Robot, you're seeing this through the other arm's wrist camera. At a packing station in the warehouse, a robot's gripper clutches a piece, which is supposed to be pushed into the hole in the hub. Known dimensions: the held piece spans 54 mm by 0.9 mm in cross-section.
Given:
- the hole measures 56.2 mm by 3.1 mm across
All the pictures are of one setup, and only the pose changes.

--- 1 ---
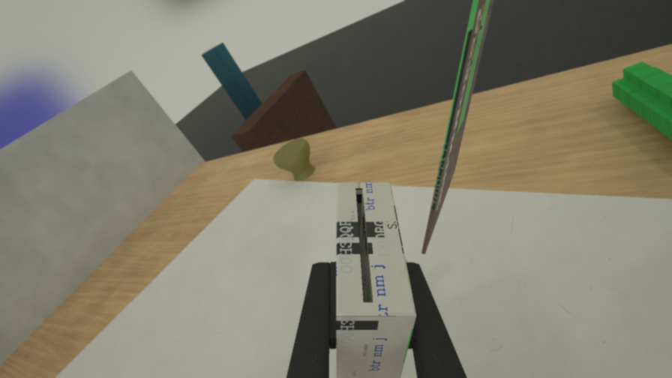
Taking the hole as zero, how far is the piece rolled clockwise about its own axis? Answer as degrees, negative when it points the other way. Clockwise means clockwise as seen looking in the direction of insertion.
+24
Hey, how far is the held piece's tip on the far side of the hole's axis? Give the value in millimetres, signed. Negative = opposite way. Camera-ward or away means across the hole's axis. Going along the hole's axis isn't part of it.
-6.3
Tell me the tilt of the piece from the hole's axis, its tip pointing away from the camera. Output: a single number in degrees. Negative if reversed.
-12
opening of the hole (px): (362, 235)
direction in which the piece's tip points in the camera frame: [-0.05, 0.89, 0.46]
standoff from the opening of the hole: 25.6 mm

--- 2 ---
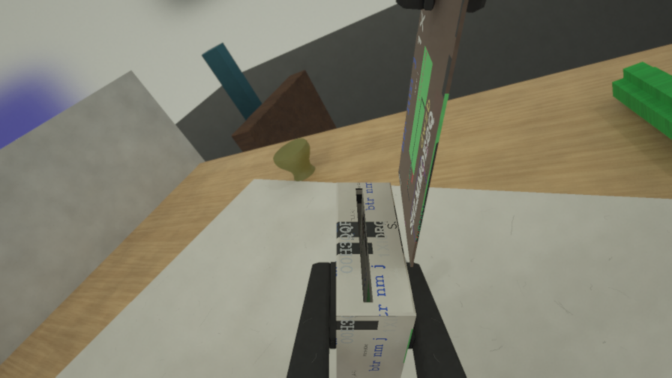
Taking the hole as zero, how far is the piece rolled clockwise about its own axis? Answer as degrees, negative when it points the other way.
+3
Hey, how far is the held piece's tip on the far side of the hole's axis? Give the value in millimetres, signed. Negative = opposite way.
+15.3
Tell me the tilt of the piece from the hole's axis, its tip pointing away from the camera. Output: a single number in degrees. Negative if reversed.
0
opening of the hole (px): (362, 235)
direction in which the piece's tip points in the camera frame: [0.00, 0.78, 0.63]
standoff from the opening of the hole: 0.1 mm

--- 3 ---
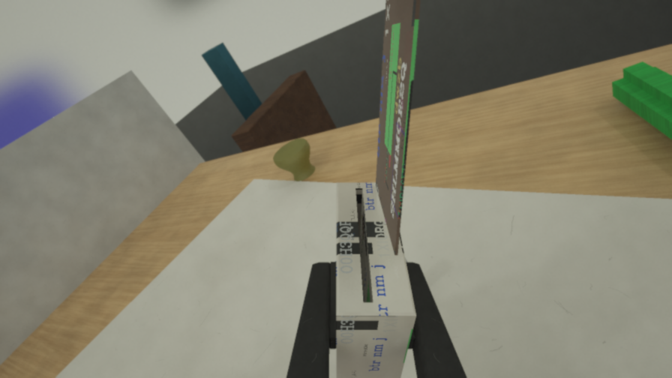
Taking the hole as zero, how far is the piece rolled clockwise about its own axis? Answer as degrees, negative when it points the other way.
0
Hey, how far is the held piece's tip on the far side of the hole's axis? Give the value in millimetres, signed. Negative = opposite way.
+3.4
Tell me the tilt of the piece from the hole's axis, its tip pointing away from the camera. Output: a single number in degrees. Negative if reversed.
-16
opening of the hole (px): (362, 235)
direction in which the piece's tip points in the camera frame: [-0.01, 0.92, 0.39]
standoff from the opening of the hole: 8.9 mm

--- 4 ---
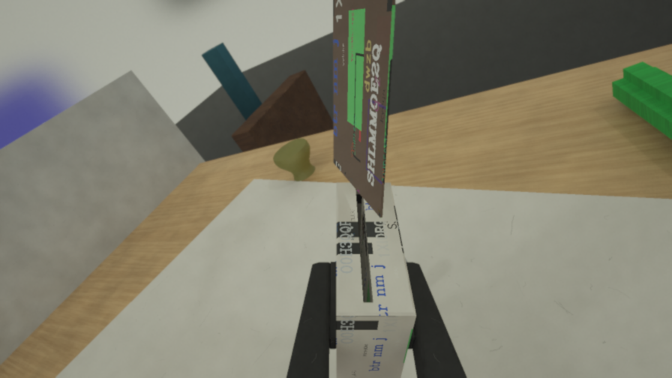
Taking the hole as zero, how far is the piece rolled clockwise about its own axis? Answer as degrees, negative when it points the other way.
-17
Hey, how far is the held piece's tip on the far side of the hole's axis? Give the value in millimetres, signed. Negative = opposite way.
+17.7
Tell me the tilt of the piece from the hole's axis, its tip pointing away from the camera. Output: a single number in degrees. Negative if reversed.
-15
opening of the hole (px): (362, 235)
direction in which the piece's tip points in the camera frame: [0.00, 0.91, 0.41]
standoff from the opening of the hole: 9.1 mm

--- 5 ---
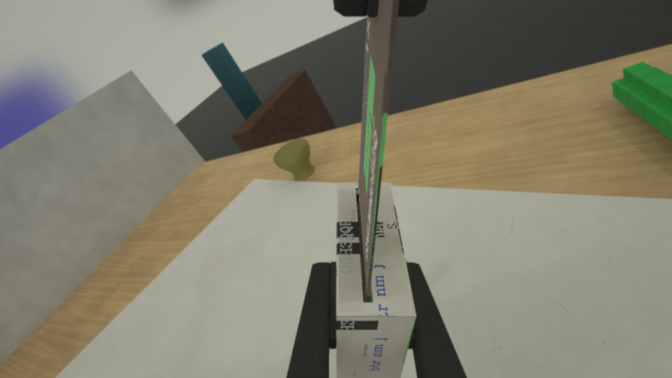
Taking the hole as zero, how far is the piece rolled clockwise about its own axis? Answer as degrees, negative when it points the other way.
0
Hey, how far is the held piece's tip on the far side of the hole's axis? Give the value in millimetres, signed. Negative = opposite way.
0.0
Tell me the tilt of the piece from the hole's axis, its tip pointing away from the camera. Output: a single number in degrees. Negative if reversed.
0
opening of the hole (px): (362, 235)
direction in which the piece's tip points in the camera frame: [0.00, 0.78, 0.63]
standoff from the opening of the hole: 1.6 mm
